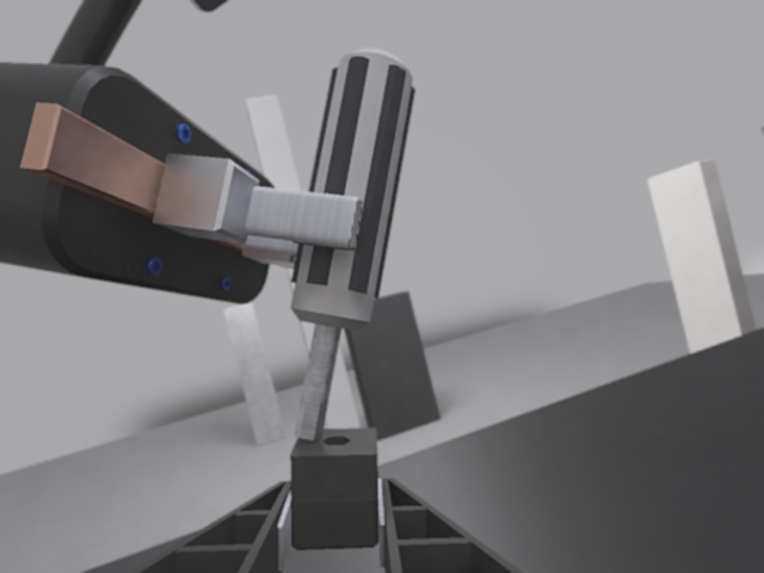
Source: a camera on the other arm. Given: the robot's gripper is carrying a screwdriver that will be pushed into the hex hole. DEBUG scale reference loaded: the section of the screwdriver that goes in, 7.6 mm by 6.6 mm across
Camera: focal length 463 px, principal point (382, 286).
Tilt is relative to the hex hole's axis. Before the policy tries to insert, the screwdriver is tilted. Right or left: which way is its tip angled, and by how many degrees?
Left, 11 degrees
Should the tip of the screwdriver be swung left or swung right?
It should be swung right.
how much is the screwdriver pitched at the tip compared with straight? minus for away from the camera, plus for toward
+5°
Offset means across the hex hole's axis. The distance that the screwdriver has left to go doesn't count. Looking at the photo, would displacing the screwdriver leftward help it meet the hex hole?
No
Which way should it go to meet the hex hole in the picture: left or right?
Right
